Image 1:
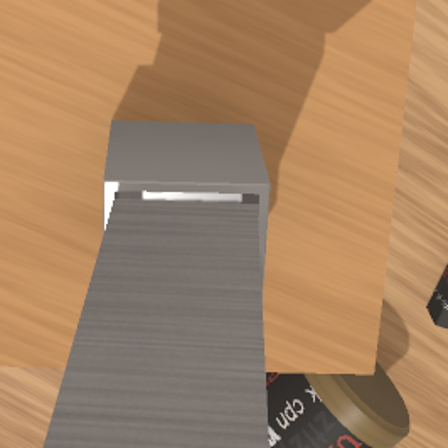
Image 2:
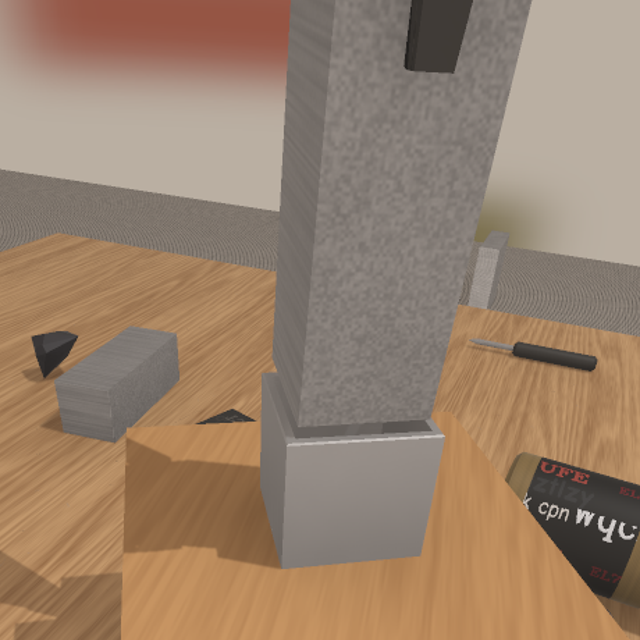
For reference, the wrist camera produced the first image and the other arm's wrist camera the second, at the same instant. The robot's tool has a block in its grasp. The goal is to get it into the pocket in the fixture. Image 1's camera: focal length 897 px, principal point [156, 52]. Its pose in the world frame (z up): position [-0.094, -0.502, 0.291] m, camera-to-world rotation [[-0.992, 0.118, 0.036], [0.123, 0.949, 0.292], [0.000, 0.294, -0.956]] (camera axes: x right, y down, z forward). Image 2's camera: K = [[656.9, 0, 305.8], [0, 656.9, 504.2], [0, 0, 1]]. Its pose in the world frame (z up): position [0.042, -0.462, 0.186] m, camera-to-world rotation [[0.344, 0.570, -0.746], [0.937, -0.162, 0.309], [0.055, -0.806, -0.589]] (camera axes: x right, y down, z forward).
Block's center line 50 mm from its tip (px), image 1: [168, 421]
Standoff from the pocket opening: 0.36 cm
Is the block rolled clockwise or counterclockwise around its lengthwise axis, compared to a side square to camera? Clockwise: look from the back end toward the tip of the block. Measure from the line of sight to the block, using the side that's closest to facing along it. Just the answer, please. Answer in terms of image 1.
Counterclockwise
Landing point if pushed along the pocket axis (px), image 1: [184, 255]
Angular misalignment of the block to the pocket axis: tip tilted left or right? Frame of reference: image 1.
Right
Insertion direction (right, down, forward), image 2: [-0.06, 0.81, 0.59]
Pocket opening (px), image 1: [184, 257]
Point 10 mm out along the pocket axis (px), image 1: [185, 281]
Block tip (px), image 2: [347, 388]
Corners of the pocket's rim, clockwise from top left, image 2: [272, 375], [390, 371], [432, 430], [295, 438]
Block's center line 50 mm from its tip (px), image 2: [379, 158]
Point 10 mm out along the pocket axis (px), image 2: [351, 363]
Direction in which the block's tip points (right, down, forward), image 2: [-0.08, 0.75, 0.65]
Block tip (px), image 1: [184, 263]
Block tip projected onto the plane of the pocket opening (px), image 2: [345, 401]
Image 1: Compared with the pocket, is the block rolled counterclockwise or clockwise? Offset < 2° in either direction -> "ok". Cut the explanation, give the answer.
ok
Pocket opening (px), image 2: [347, 401]
